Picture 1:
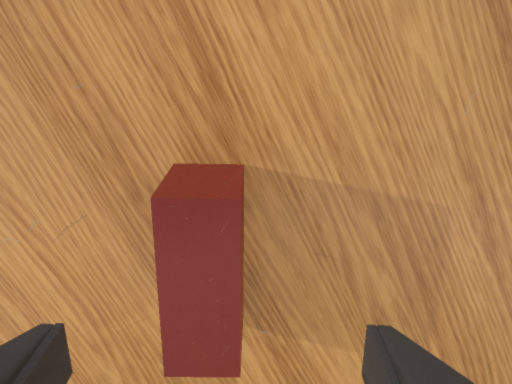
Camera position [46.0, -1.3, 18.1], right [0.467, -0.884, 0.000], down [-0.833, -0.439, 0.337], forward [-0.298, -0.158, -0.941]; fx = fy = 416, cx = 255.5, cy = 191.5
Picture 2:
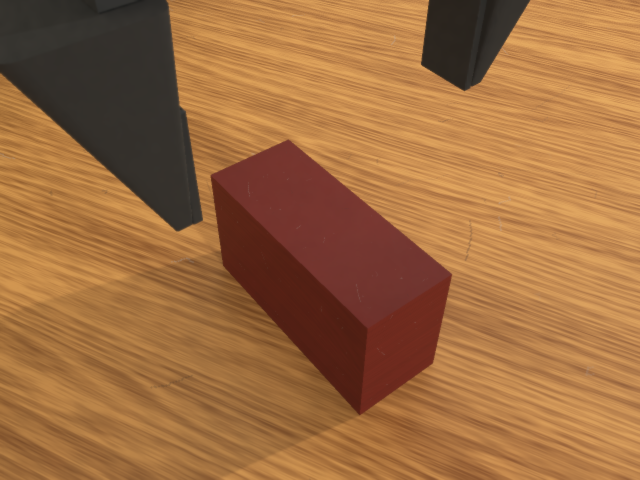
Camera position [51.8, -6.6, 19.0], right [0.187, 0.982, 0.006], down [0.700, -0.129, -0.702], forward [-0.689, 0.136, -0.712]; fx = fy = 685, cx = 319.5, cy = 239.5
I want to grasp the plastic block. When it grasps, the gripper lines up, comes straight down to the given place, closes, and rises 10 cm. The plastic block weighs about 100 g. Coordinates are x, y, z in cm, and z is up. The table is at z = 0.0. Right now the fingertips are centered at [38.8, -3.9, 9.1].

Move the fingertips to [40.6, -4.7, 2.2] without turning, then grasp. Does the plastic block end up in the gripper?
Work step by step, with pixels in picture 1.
Open fingertips: [172, 207] and [363, 208]
Their height above the table: 2.2 cm
Way in: a finger hits the plastic block at [158, 248].
Answer: No

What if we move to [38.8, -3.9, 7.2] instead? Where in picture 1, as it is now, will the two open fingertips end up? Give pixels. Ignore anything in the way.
[94, 305] and [348, 307]
